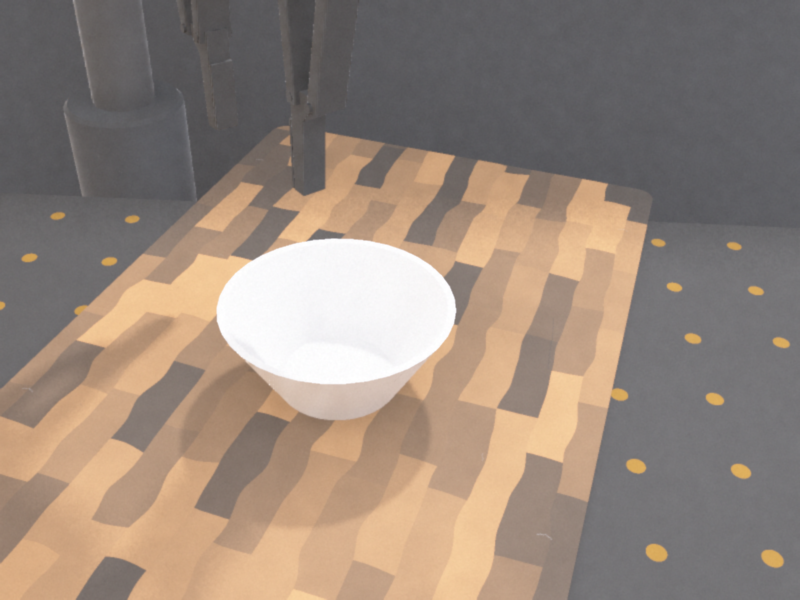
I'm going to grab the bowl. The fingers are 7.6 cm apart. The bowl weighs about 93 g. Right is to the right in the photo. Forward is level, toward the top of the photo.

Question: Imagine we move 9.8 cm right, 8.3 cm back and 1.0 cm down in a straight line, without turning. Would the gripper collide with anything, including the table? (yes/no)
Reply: no
